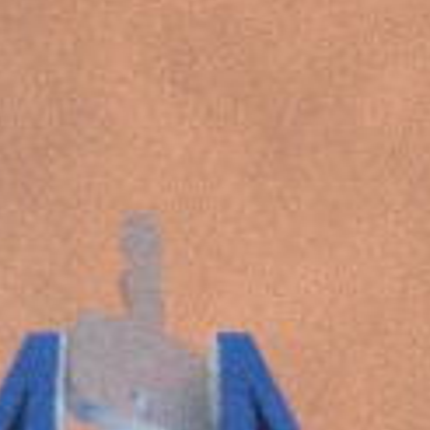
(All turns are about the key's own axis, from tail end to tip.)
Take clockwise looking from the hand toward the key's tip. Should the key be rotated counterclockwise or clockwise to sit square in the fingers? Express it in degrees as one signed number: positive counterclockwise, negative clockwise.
+24
